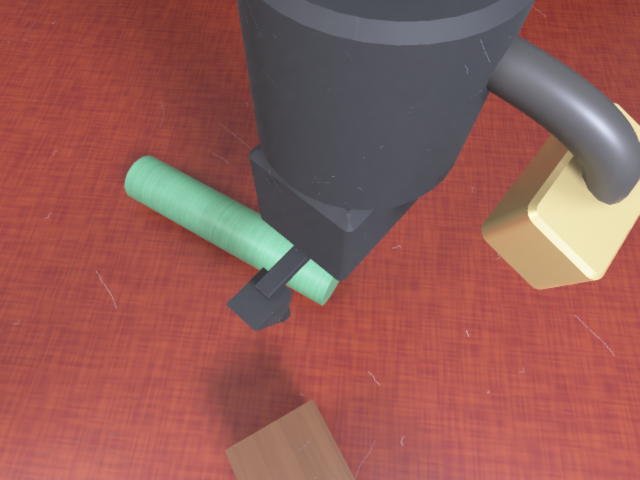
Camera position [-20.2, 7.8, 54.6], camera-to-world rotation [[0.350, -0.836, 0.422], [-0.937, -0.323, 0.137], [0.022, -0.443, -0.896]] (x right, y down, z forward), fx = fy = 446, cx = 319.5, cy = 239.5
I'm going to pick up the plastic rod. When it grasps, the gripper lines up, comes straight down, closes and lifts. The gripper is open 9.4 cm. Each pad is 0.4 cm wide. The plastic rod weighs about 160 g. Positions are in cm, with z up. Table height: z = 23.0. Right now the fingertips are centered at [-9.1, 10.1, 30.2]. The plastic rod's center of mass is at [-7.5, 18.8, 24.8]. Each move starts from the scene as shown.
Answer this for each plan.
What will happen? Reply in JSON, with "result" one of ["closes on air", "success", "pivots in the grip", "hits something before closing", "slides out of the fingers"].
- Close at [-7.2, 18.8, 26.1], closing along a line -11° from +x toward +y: {"result": "slides out of the fingers"}
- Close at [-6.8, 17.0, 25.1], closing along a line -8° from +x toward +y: {"result": "success"}
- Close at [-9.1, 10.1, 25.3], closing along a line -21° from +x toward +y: {"result": "slides out of the fingers"}
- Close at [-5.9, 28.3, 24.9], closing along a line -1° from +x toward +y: {"result": "closes on air"}
